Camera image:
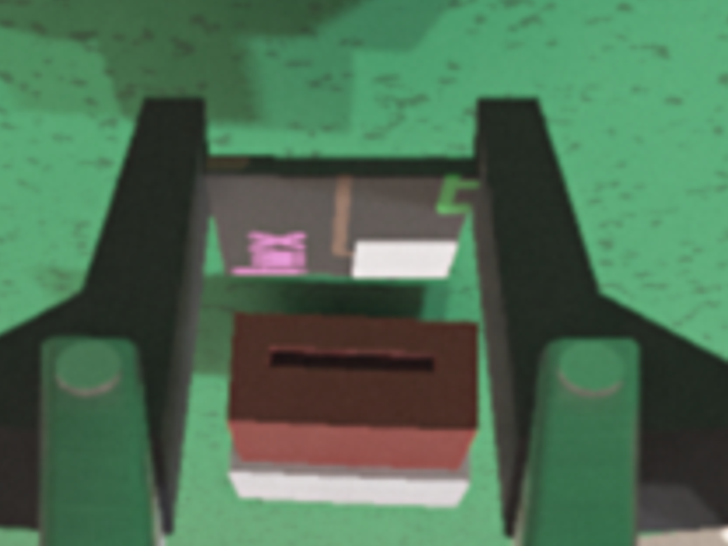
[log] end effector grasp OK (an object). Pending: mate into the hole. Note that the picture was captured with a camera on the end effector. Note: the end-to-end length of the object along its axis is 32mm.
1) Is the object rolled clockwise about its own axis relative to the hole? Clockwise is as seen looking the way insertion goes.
No
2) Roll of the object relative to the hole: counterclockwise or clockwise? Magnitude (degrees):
Counterclockwise, 2°
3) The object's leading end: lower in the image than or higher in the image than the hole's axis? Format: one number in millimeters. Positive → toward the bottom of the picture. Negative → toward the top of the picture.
+4
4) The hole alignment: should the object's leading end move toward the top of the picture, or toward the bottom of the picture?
Up
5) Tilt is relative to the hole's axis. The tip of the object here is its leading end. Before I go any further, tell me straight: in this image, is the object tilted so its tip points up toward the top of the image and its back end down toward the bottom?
Yes
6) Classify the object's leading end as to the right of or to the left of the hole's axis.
Left
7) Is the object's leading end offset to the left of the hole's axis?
Yes
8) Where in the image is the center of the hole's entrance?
[352, 360]
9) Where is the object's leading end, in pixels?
[335, 266]
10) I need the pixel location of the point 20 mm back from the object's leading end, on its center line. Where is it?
[339, 209]
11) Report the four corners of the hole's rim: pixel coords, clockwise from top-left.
[271, 348], [433, 355], [433, 371], [269, 365]
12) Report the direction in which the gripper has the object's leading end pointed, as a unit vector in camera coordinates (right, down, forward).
[0.03, 0.43, 0.90]
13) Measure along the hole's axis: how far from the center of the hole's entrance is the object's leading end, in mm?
Can't tell exactly when looking along the axis: probably 40 to 61 mm. A side view would help.
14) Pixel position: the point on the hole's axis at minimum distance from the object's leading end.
[356, 232]
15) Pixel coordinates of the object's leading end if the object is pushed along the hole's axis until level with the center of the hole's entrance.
[335, 386]
